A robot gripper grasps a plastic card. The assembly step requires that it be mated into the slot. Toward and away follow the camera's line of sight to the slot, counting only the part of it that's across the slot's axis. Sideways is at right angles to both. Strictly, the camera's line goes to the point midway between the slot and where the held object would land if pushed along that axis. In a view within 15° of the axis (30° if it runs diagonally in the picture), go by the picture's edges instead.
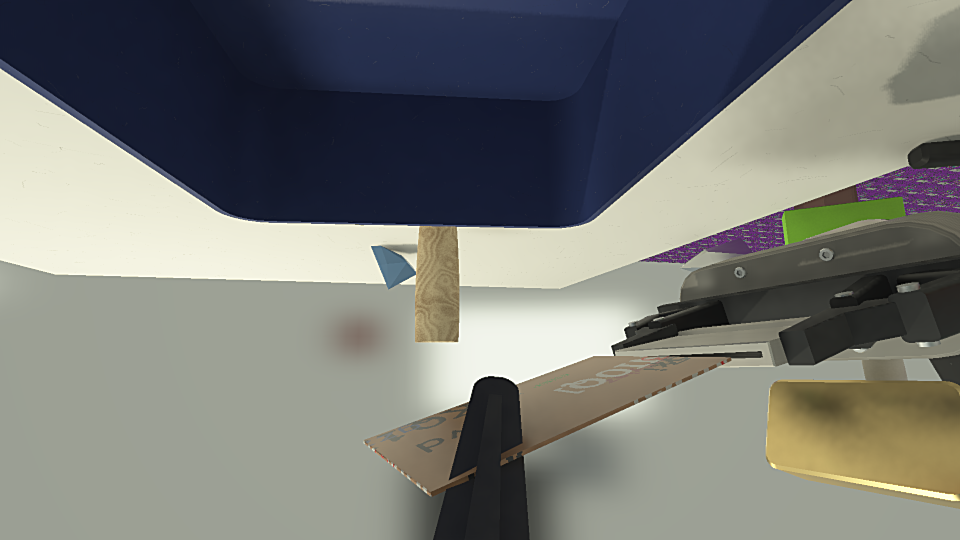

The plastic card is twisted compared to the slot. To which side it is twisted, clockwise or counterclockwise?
Clockwise
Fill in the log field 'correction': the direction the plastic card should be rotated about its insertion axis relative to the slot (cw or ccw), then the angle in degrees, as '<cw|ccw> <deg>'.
ccw 2
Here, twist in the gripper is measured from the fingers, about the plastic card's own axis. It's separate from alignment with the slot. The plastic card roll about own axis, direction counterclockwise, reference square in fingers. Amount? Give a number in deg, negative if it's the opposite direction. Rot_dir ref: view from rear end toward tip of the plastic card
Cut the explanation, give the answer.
+30
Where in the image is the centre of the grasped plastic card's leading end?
[652, 357]
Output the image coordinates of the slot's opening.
[680, 357]
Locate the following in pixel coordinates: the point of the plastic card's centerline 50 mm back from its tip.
[520, 410]
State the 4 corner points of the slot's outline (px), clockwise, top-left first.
[621, 357], [759, 351], [761, 357], [622, 362]
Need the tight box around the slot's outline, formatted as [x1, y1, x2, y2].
[621, 351, 761, 362]
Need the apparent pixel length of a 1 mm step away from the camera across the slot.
2.4
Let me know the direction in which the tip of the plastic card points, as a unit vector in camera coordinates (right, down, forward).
[0.87, -0.19, 0.46]
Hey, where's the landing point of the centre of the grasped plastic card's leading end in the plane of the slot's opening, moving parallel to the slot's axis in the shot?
[679, 350]
